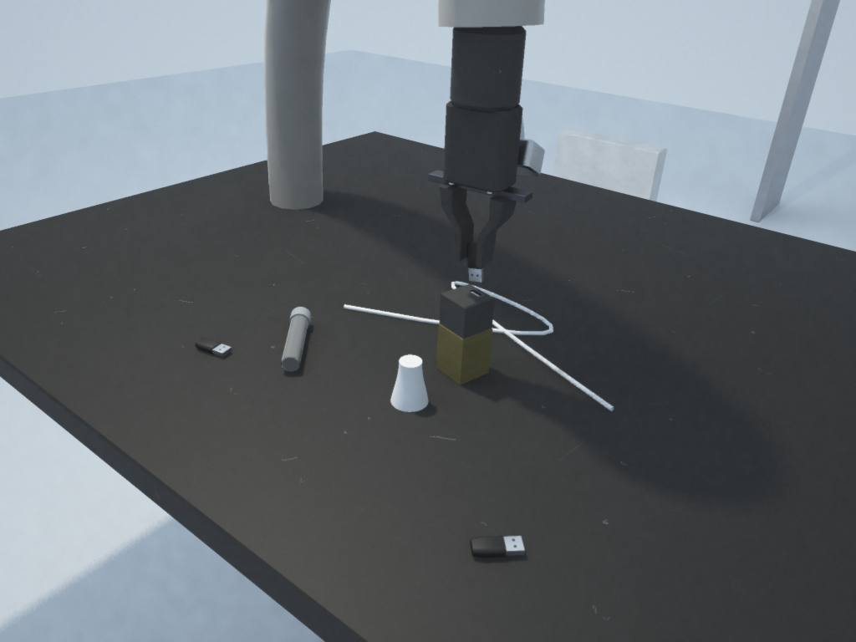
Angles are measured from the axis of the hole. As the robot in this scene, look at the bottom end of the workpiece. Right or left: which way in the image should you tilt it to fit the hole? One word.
left
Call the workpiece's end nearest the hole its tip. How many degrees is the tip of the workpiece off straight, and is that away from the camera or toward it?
8°, toward the camera
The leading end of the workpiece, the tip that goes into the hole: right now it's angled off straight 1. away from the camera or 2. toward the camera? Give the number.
2
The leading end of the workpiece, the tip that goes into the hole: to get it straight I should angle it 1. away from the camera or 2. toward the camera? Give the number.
1
